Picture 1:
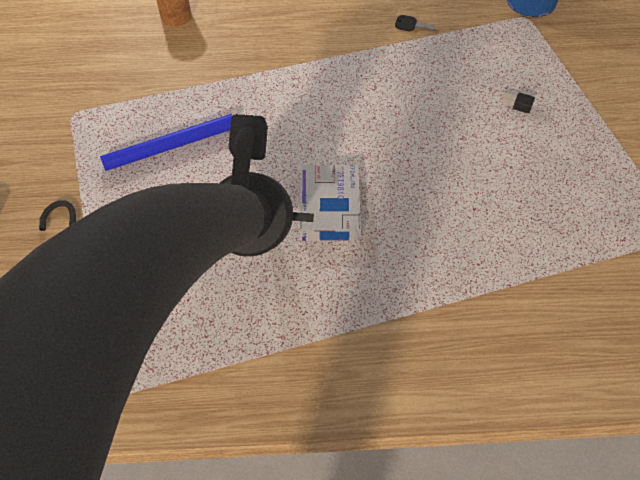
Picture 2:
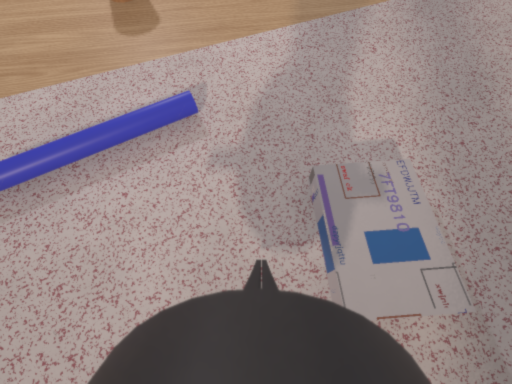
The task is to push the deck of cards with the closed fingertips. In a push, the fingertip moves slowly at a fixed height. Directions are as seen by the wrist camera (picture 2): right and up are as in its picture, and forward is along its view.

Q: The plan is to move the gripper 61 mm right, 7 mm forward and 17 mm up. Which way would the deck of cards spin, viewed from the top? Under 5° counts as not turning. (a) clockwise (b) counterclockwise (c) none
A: c

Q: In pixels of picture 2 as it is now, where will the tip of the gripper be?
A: (367, 232)

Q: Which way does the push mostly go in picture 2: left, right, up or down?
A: right

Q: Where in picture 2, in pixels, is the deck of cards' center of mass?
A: (376, 232)

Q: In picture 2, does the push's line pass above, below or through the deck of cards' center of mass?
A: Through it
